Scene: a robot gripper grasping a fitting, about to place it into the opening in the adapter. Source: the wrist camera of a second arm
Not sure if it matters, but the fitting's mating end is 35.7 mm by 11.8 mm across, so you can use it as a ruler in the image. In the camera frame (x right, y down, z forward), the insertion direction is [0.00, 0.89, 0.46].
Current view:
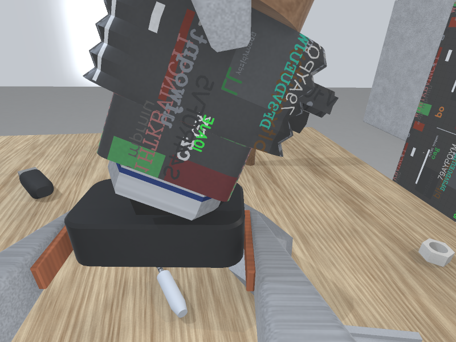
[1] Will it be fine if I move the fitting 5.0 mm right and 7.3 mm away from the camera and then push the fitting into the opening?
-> Not yet. Swing the fitting's rear end 24 degrees left and 4 degrees toward the camera, pivoting on its leading end. Then make that move, and push it straight in.

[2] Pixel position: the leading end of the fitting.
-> [158, 198]

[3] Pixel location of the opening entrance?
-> [176, 204]

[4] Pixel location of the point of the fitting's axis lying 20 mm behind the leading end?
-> [181, 135]

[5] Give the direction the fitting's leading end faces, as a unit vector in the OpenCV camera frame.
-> [-0.38, 0.88, 0.27]

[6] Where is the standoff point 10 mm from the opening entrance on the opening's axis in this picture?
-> [173, 177]

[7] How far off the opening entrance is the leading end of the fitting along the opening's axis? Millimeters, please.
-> 7.3 mm

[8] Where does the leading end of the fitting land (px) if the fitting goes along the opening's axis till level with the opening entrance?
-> [161, 219]
